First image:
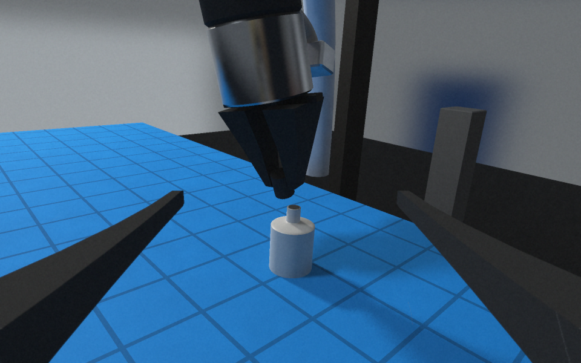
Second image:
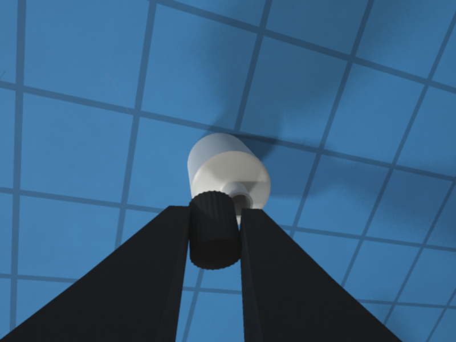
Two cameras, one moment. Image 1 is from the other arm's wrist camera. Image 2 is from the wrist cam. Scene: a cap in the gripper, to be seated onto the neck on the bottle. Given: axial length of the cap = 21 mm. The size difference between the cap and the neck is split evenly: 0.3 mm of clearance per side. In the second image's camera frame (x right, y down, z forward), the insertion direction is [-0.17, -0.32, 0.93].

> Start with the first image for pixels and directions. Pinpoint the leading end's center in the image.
(284, 193)
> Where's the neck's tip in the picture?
(293, 207)
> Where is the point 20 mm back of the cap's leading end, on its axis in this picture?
(280, 174)
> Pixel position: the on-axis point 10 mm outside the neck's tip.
(294, 196)
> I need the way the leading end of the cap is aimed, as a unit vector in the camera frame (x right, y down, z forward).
[0.18, 0.81, 0.56]
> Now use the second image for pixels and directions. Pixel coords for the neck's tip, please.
(239, 205)
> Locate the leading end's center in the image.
(211, 206)
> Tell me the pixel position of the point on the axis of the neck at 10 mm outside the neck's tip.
(244, 216)
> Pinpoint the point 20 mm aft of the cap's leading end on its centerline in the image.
(216, 252)
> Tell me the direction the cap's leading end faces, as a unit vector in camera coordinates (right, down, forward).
[-0.13, -0.65, 0.75]
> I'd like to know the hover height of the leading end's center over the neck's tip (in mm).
8.5 mm
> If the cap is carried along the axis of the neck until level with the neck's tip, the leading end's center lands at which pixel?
(208, 197)
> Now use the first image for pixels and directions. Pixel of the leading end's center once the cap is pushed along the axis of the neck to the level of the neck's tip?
(284, 202)
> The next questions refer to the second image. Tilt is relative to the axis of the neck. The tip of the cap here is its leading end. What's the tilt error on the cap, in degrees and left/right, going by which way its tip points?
9° right
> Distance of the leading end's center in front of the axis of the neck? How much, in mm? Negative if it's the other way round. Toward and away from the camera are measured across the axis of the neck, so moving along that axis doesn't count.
8.4
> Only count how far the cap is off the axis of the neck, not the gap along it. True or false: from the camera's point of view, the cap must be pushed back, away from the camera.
True
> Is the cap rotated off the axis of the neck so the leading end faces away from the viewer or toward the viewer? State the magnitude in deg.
Toward, 20°
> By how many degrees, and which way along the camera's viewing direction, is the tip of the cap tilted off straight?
20° toward the camera
